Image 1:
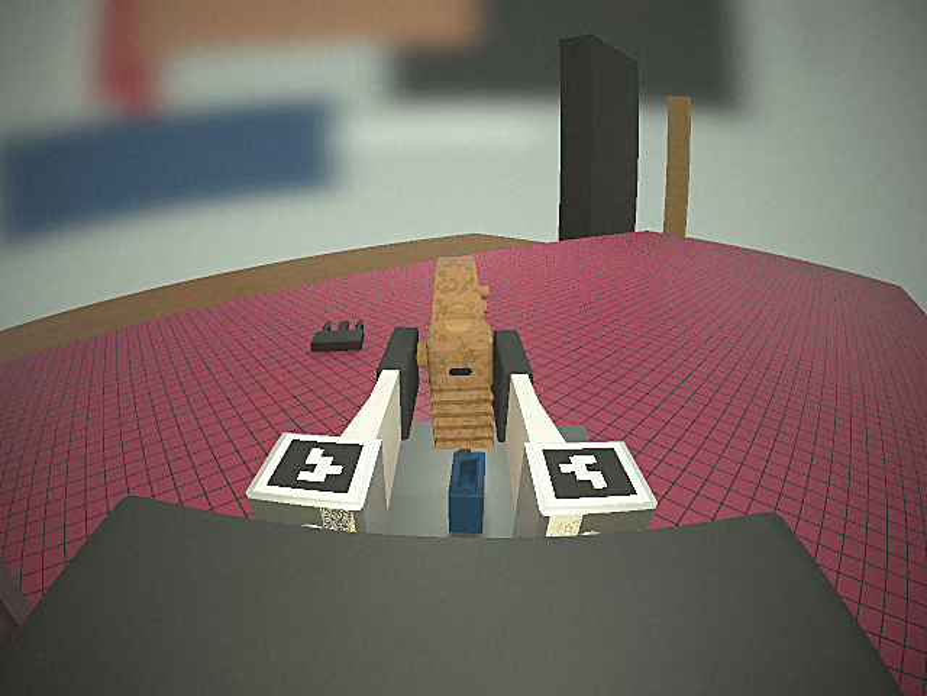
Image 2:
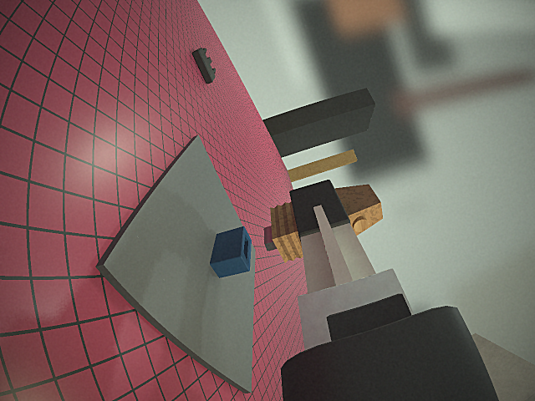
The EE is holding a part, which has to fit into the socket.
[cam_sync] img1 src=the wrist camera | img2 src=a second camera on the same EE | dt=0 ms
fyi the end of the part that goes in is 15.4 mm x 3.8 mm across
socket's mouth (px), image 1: (468, 472)
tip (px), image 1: (464, 443)
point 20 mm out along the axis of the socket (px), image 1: (468, 421)
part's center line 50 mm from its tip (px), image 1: (457, 291)
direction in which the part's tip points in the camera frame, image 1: [0.05, 0.93, 0.36]
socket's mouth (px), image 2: (247, 247)
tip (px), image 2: (265, 238)
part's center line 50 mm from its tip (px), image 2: (360, 206)
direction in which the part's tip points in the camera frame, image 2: [-0.92, 0.33, 0.20]
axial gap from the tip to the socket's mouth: 10.5 mm
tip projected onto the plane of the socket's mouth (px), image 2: (246, 243)
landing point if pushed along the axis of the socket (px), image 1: (464, 468)
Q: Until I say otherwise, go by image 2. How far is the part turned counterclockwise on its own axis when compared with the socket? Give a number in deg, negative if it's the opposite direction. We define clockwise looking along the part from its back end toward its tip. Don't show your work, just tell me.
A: 4
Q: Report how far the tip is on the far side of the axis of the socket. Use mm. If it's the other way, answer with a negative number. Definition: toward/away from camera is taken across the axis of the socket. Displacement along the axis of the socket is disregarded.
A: 0.5
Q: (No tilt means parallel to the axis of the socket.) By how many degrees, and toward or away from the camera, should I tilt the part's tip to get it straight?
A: 2 degrees, toward the camera.
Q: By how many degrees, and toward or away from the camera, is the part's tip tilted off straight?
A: 2 degrees, away from the camera.
